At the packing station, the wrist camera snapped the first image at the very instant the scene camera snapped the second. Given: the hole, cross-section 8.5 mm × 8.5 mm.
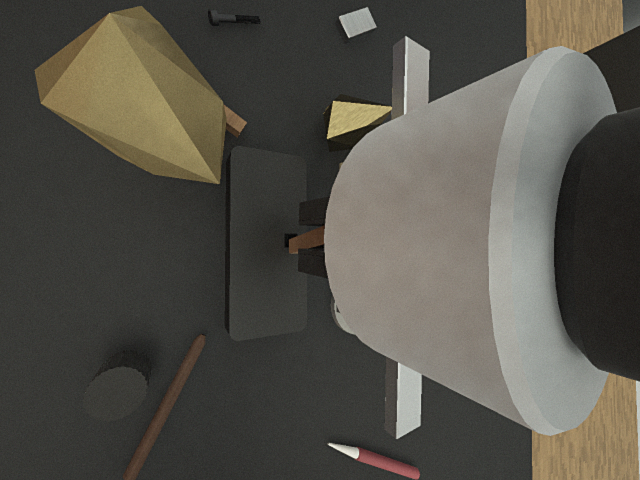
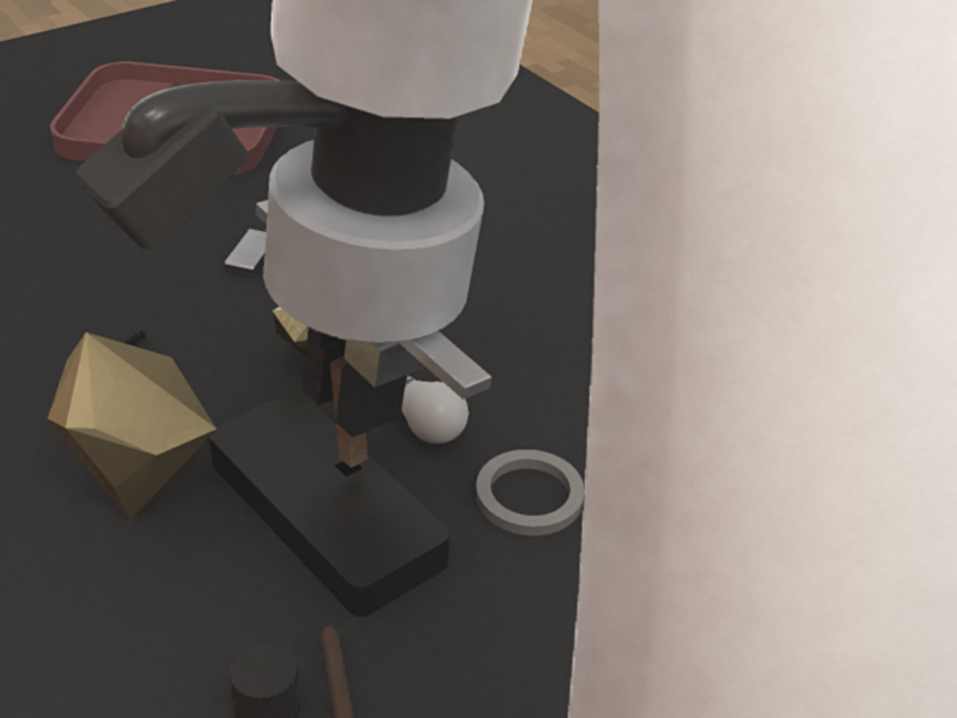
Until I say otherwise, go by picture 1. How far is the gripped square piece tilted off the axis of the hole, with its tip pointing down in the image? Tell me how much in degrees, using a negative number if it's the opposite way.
6
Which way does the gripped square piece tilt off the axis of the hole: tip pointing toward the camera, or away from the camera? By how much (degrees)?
Toward, 1°
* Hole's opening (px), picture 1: (290, 240)
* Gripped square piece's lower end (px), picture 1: (295, 246)
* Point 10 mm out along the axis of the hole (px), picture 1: (297, 239)
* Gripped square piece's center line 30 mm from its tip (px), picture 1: (319, 238)
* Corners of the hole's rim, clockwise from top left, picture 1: (284, 233), (297, 233), (297, 247), (284, 247)
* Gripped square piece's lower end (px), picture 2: (353, 458)
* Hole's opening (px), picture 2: (348, 466)
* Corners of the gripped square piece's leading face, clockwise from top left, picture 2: (339, 457), (355, 449), (367, 459), (351, 467)
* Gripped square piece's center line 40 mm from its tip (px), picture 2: (346, 376)
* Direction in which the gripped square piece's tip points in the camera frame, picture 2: [0.02, 0.83, 0.56]
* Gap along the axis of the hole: 7.7 mm
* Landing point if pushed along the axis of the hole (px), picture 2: (353, 472)
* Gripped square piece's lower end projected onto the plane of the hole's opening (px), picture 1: (290, 246)
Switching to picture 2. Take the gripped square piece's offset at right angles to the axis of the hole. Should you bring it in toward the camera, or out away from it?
Out away from it
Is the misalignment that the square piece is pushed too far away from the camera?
No
